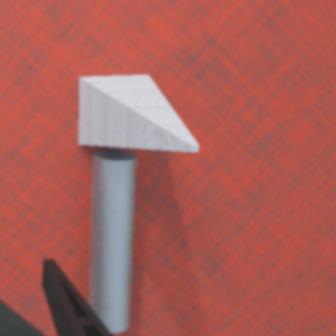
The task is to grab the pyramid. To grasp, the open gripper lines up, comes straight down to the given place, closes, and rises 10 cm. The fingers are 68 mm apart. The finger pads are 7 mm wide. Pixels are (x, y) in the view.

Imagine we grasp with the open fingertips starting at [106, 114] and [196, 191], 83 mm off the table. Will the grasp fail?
Yes.
